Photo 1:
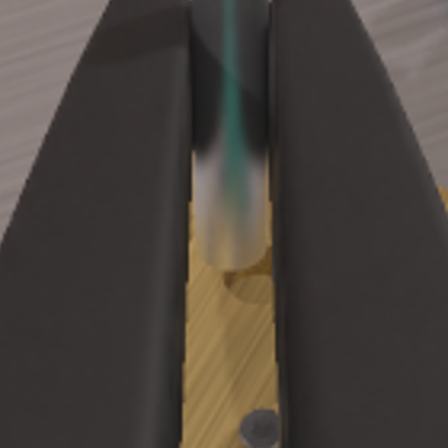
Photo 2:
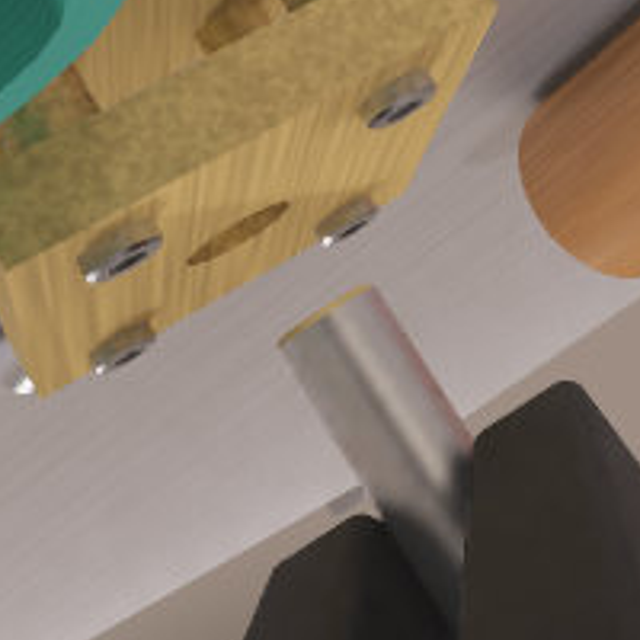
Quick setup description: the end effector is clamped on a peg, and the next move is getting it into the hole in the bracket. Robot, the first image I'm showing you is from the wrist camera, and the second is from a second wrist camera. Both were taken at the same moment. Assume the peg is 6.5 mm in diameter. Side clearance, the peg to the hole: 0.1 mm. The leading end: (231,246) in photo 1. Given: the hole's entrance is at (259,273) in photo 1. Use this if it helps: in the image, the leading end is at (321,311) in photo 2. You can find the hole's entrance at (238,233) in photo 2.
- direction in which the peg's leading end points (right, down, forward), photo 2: [-0.55, -0.82, 0.12]
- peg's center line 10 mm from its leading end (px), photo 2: (419,465)
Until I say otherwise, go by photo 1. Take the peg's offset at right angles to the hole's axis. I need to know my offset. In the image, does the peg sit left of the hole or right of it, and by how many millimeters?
Left of it, 2.5 mm
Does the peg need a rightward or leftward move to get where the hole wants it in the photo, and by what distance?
Rightward, 2.5 mm
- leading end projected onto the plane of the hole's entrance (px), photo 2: (262,209)
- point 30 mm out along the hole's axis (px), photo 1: (262,47)
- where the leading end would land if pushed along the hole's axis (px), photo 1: (231,292)
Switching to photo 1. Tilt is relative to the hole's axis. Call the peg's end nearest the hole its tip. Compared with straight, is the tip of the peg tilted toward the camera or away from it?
The tip is tilted 5° toward the camera.
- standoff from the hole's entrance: 6.7 mm
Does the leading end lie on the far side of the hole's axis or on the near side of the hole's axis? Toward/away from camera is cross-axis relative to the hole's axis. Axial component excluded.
near side
